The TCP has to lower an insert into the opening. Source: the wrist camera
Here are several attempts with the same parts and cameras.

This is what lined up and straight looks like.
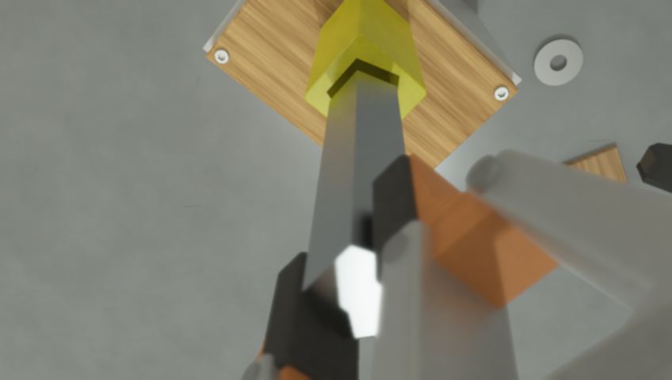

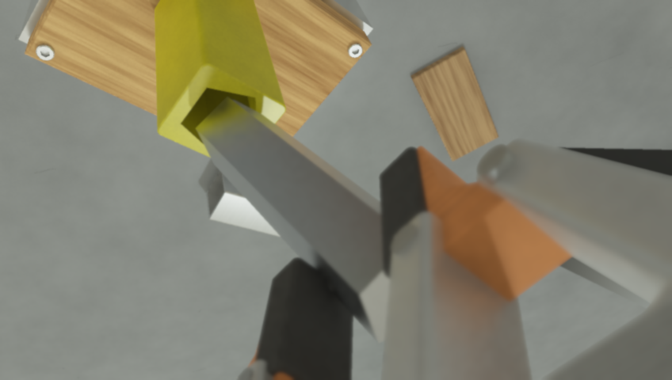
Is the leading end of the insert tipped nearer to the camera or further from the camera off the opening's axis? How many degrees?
14 degrees further

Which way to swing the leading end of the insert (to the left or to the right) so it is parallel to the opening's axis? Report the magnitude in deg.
17 degrees right

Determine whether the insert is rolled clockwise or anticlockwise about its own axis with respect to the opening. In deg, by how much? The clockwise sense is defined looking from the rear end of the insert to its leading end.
19 degrees clockwise

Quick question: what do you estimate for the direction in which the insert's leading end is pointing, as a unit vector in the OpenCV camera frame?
[-0.48, -0.40, 0.78]

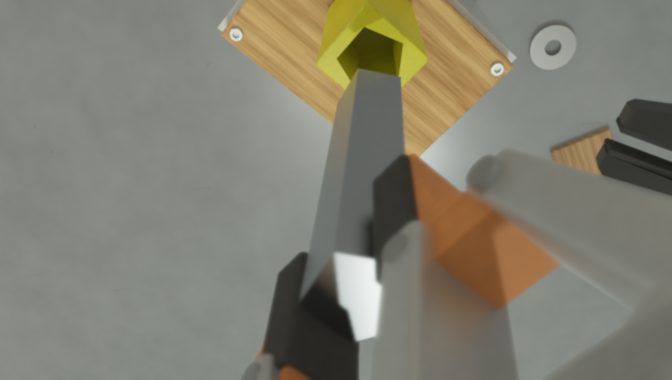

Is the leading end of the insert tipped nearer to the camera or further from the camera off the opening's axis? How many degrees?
1 degree nearer

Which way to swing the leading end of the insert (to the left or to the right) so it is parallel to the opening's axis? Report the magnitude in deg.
2 degrees left

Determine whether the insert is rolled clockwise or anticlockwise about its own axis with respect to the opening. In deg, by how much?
12 degrees anticlockwise

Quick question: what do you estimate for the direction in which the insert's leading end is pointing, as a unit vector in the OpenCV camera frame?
[0.08, -0.53, 0.85]

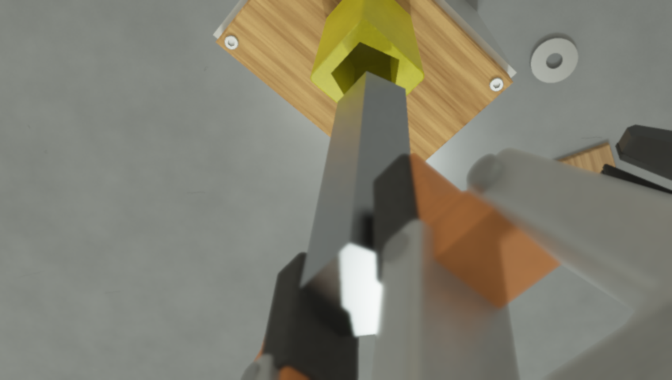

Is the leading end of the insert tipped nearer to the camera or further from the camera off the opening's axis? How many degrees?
0 degrees

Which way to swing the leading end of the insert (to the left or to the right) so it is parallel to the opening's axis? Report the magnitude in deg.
1 degree left

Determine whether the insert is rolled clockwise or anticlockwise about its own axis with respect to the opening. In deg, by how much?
0 degrees

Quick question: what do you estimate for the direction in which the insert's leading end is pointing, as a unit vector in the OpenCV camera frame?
[0.08, -0.50, 0.86]

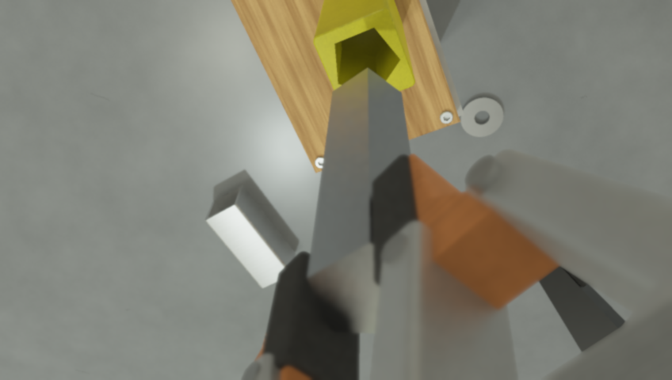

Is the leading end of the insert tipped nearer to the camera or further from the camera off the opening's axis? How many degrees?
0 degrees

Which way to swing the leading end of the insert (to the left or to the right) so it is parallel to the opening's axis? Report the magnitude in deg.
0 degrees

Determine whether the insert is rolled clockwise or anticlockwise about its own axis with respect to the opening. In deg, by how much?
13 degrees anticlockwise

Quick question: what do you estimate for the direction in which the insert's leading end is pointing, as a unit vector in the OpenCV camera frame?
[0.05, -0.51, 0.86]

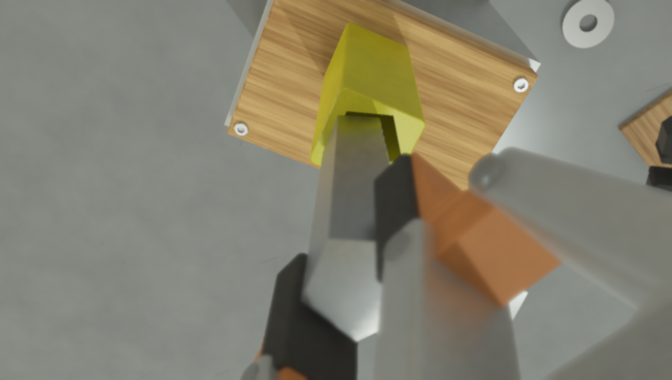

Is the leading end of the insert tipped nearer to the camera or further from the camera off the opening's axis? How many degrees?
9 degrees further

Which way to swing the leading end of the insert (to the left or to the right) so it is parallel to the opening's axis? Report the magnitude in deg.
1 degree right

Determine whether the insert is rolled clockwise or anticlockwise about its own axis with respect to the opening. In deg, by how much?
1 degree anticlockwise

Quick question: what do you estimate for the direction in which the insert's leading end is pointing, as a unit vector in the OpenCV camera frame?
[0.03, -0.36, 0.93]

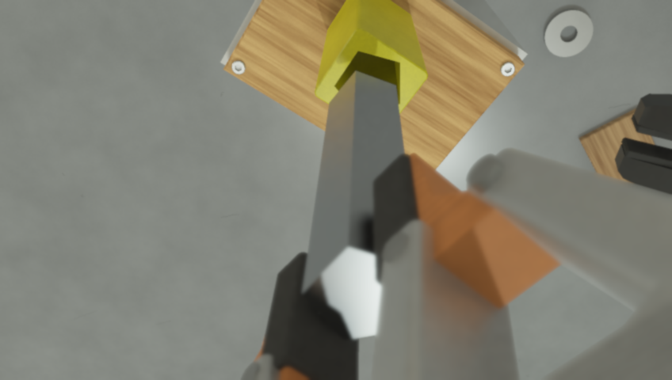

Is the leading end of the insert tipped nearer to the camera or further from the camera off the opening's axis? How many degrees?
0 degrees

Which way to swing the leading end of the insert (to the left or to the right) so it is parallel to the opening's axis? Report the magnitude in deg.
0 degrees

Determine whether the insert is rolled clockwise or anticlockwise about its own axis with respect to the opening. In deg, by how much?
5 degrees clockwise

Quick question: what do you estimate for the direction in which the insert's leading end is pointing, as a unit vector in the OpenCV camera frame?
[0.05, -0.51, 0.86]

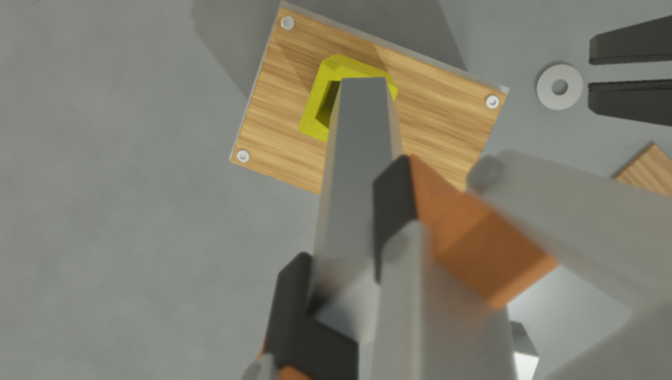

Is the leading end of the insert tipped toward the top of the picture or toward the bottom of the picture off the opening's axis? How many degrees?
15 degrees up

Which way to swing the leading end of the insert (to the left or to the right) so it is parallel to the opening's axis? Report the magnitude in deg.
0 degrees

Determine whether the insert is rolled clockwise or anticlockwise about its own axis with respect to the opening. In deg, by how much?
4 degrees anticlockwise

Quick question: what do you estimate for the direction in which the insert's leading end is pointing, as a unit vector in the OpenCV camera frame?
[0.05, -0.51, 0.86]
